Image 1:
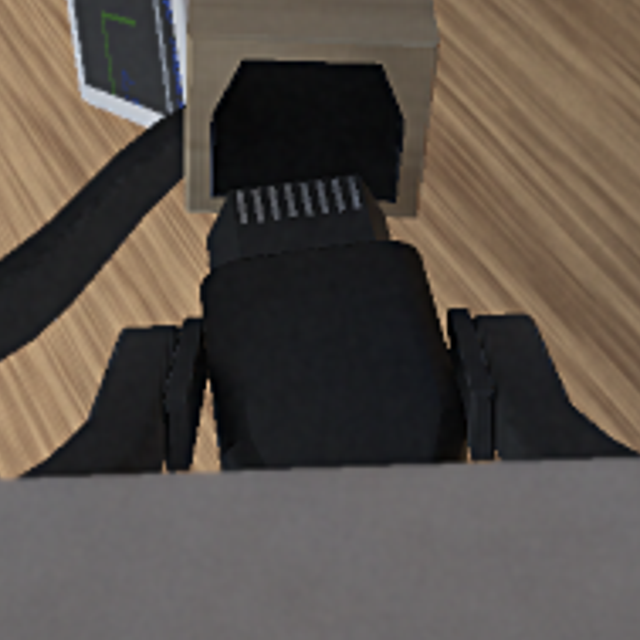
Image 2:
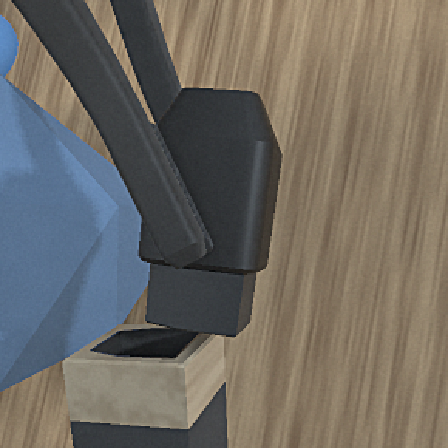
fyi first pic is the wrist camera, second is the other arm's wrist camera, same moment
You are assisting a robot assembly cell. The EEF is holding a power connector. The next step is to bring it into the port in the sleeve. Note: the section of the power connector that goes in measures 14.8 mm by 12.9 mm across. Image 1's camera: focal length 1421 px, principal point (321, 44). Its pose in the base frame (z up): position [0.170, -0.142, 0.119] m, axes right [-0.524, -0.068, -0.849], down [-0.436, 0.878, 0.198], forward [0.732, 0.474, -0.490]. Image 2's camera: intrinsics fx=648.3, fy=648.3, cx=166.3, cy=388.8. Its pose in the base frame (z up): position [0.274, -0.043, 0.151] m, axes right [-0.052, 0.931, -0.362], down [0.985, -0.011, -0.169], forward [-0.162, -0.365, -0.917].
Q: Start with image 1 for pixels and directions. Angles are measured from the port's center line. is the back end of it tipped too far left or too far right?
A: right
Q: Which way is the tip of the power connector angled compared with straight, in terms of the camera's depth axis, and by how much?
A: Toward the camera, 8°
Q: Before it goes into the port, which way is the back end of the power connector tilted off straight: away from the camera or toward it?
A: The back end is tilted 8° away from the camera.
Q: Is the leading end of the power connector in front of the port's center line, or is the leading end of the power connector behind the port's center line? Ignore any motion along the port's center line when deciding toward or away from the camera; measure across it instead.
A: Behind
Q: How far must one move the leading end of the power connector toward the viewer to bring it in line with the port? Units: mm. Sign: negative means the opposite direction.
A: 8.2
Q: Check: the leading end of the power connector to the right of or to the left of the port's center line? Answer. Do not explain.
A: Left
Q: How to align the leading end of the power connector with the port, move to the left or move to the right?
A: Right
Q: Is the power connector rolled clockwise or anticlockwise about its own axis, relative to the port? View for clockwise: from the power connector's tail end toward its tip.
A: Anticlockwise
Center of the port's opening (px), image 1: (307, 132)
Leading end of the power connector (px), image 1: (296, 234)
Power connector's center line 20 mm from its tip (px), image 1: (337, 440)
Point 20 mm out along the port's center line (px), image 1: (313, 303)
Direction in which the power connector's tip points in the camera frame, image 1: [-0.16, -0.64, 0.75]
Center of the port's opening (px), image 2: (147, 341)
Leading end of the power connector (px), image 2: (198, 324)
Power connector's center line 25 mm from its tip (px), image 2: (219, 137)
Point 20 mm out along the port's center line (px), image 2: (136, 202)
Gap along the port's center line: 3.0 mm
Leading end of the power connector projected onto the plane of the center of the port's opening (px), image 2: (199, 344)
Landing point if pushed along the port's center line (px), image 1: (295, 211)
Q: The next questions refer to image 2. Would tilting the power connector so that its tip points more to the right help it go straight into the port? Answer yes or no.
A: yes
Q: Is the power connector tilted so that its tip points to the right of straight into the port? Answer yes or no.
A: no
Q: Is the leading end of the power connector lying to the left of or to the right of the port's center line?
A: Right
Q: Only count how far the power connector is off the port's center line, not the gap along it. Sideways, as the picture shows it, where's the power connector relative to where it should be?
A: Too far right
